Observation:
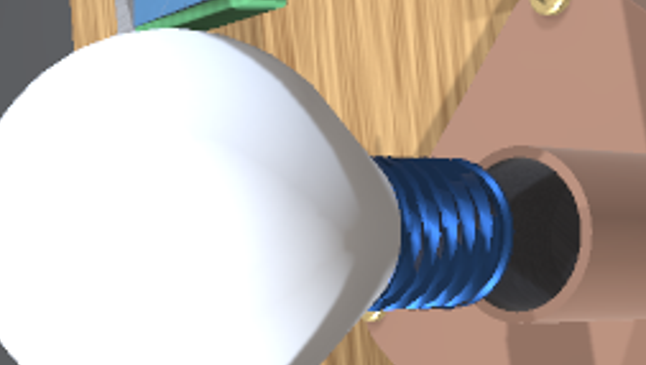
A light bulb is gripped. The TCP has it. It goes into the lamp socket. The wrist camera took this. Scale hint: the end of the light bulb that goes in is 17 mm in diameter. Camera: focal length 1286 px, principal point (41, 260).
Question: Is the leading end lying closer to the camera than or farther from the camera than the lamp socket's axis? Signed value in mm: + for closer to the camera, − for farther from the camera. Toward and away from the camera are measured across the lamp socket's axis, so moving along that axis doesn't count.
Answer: 0
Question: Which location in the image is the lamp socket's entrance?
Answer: (515, 234)
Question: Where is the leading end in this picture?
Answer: (457, 234)
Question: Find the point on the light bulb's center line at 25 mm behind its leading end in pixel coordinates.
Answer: (282, 232)
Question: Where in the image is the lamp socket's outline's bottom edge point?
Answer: (513, 311)
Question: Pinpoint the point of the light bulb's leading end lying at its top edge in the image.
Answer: (458, 165)
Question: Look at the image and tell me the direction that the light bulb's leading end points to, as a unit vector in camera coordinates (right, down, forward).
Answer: [0.87, 0.00, 0.49]
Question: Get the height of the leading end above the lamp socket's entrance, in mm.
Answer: 10
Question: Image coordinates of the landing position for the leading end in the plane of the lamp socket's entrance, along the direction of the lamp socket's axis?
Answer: (516, 235)
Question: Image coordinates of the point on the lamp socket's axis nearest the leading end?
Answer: (455, 233)
